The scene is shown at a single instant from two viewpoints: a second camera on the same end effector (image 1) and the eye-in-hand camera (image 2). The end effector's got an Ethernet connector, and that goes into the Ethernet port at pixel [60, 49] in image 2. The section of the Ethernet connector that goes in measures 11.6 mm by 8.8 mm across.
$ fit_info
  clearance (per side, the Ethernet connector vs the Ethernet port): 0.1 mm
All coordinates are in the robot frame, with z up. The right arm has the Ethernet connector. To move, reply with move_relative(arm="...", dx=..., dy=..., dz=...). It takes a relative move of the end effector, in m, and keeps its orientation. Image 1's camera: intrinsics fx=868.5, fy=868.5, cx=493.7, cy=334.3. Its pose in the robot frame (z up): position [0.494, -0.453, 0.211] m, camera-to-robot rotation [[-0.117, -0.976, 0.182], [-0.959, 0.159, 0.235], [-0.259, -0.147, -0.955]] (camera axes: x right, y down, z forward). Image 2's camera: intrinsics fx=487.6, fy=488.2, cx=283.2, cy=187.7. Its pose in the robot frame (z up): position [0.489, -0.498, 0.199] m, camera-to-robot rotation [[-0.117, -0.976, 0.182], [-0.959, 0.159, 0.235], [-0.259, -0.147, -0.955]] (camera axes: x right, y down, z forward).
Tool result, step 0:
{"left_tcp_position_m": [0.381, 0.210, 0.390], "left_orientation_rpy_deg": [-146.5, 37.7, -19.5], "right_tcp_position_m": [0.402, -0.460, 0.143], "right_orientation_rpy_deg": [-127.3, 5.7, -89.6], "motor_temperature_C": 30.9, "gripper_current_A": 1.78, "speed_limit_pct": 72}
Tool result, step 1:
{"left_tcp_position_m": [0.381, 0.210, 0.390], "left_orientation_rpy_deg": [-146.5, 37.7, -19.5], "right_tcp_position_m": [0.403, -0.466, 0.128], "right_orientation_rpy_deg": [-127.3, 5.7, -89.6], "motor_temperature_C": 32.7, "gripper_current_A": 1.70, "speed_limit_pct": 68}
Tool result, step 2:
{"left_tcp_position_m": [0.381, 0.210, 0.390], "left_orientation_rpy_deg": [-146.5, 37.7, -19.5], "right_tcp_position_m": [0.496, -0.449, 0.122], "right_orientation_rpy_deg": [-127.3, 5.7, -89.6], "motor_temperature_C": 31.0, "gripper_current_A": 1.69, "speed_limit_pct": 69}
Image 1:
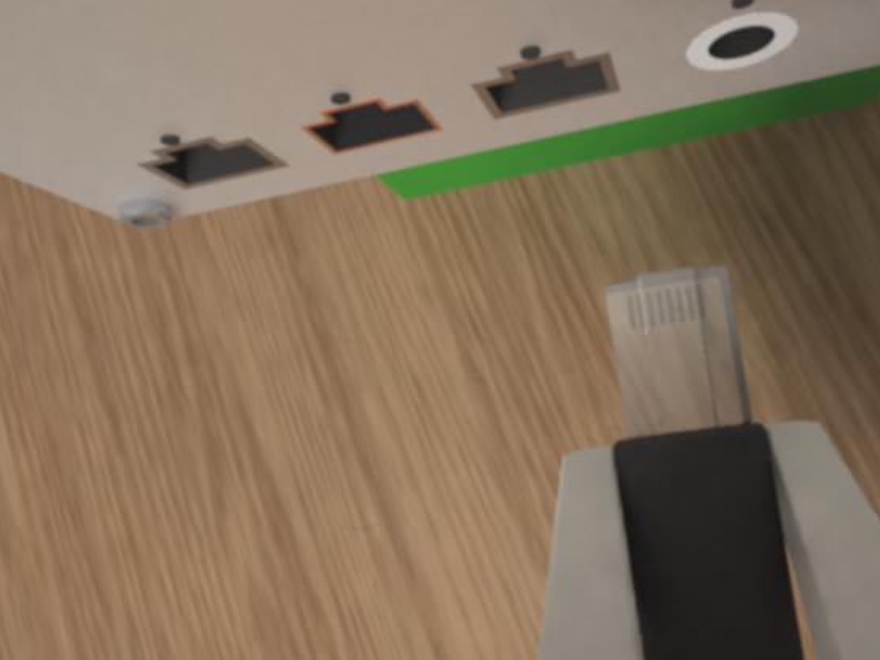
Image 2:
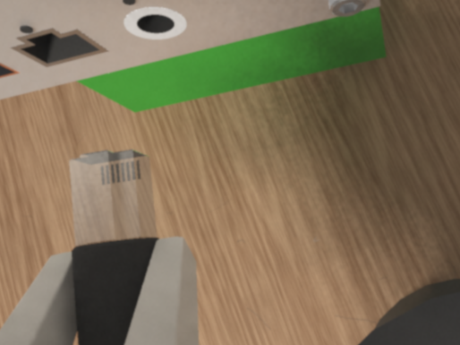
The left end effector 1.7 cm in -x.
move_relative(arm="left", dx=-0.017, dy=0.000, dz=0.000)
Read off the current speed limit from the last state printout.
69%
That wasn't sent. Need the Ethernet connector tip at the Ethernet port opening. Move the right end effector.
move_relative(arm="right", dx=0.022, dy=0.009, dz=0.001)
